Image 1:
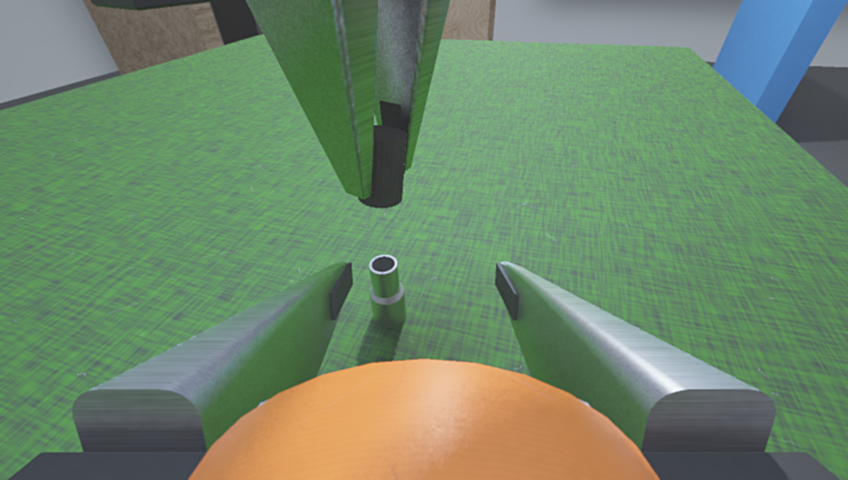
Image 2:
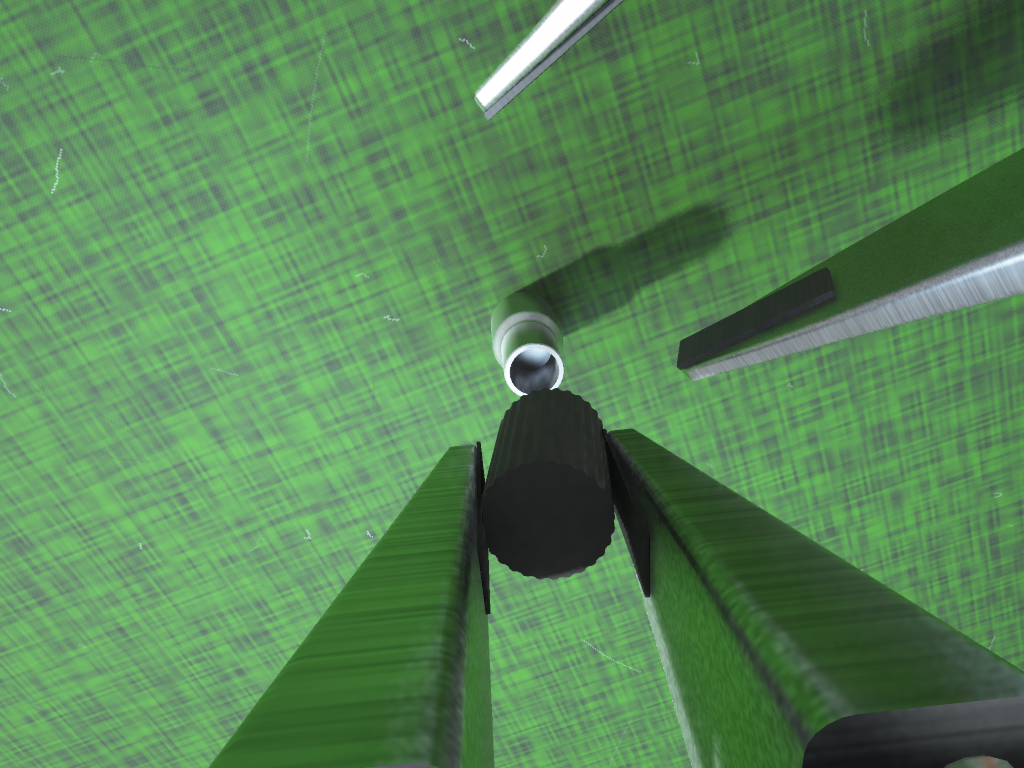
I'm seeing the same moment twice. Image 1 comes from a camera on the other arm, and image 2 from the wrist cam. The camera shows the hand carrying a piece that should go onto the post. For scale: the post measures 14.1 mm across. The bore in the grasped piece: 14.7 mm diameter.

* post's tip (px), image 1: (383, 264)
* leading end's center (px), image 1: (380, 197)
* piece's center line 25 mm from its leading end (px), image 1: (382, 138)
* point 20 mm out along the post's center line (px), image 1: (378, 231)
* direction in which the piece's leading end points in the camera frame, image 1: [-0.09, 0.82, 0.56]
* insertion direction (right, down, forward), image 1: [0.03, 0.78, 0.63]
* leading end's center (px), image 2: (551, 437)
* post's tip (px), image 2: (534, 372)
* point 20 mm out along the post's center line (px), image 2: (543, 408)
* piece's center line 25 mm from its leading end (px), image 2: (546, 513)
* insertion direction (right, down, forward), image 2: [-0.05, -0.38, 0.92]
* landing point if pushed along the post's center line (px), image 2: (532, 359)
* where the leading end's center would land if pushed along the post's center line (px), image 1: (388, 266)

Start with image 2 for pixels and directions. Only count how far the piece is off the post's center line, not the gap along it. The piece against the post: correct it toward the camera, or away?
away

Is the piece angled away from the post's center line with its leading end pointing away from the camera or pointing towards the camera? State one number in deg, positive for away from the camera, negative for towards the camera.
4

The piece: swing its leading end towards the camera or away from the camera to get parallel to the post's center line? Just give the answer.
towards

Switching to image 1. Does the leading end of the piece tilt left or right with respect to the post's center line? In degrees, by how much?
left, 8 degrees

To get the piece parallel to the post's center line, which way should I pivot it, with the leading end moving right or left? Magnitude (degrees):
right, 8 degrees
